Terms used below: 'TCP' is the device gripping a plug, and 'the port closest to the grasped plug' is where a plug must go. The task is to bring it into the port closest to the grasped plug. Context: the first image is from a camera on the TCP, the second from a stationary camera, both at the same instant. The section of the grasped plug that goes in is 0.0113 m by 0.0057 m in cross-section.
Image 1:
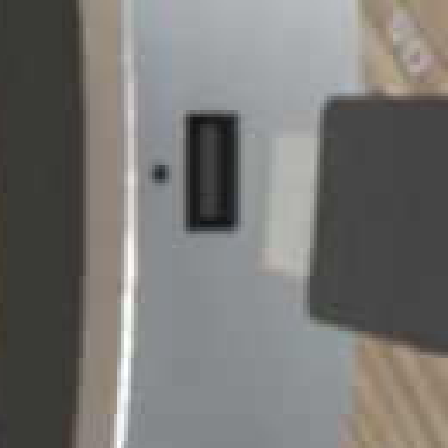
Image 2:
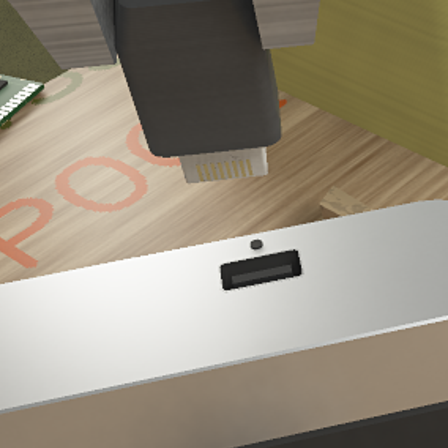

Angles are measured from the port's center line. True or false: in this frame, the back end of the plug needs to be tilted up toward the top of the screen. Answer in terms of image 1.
False
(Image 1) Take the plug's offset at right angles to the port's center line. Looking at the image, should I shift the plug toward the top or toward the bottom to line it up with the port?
Shift it toward the top of the image.
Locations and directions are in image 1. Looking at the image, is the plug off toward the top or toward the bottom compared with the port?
It's off toward the bottom of the image.
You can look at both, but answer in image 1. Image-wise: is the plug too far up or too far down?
Too far down
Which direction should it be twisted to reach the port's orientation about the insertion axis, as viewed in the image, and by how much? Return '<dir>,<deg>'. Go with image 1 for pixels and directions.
counterclockwise,5.3
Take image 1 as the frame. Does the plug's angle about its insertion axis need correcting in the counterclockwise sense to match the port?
Yes.
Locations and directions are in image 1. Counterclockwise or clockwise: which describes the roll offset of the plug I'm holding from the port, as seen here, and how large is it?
Clockwise, 5.3°.
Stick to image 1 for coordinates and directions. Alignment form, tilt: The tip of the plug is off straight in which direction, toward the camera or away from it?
The tip is off straight by 14.7° toward the camera.
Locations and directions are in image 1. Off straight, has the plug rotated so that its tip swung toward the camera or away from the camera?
Toward the camera
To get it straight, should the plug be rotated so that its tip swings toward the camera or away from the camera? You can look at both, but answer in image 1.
Away from the camera
